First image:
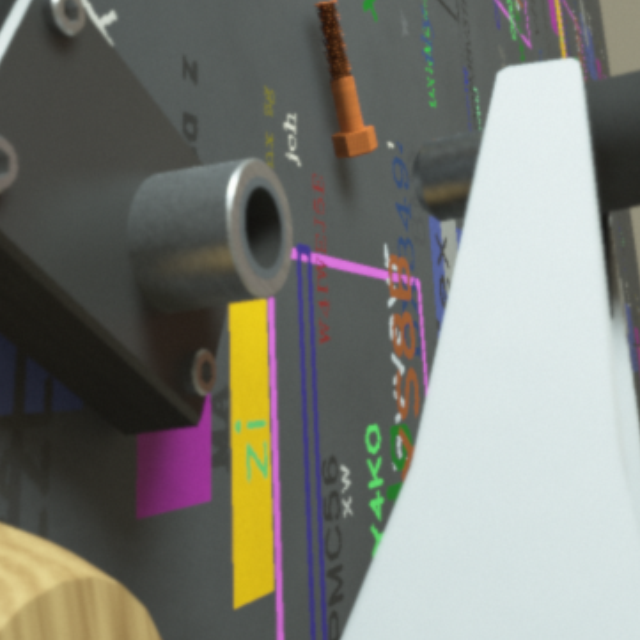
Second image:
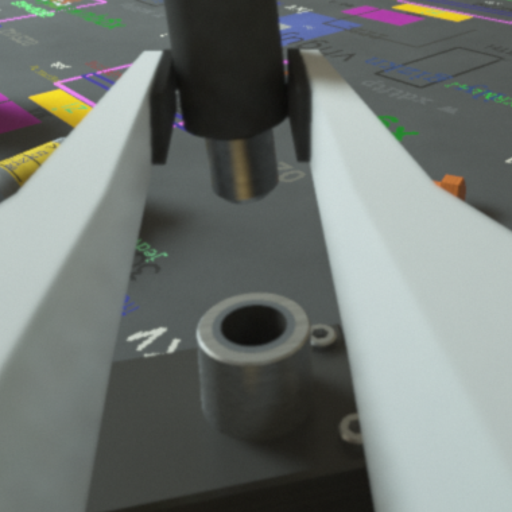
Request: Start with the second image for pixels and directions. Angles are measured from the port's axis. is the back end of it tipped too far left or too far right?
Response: left
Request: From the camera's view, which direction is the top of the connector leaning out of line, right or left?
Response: Left
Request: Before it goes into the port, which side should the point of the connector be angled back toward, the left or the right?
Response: It should be angled back toward the left.
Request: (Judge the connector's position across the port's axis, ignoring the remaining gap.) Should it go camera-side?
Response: Yes.
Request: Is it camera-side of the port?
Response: No.
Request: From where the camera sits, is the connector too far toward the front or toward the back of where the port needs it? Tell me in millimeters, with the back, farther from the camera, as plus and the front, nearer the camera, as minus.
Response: +3.8 mm
